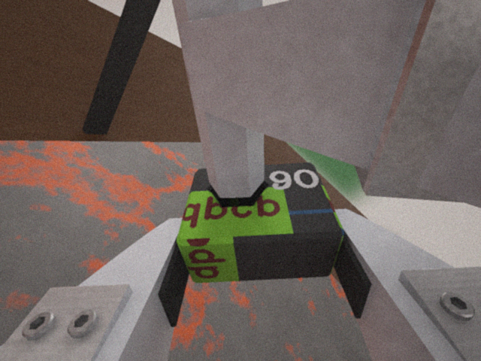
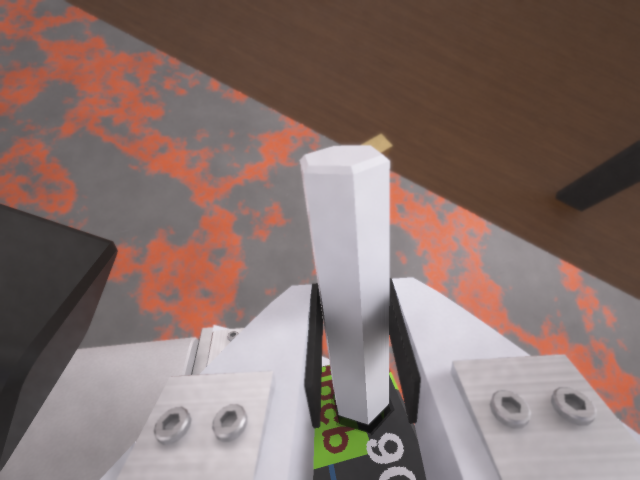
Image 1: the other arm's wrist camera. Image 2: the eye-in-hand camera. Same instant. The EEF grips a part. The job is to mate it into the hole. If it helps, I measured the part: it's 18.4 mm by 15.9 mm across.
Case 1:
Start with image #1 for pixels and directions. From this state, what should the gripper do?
Twist the part 2° counterclockwise, as seen from its tail end. Then push it straight in.
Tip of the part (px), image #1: [236, 183]
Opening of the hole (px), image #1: [237, 187]
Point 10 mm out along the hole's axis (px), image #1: [235, 162]
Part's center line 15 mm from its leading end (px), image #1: [232, 144]
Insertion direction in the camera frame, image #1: [0.06, 0.79, 0.61]
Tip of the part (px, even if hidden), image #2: [360, 397]
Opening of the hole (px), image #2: [360, 400]
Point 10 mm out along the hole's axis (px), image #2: [359, 381]
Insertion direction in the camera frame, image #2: [0.09, 0.87, 0.49]
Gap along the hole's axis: 1.6 mm
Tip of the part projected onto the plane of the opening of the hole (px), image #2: [360, 400]
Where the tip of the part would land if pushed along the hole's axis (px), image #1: [237, 187]
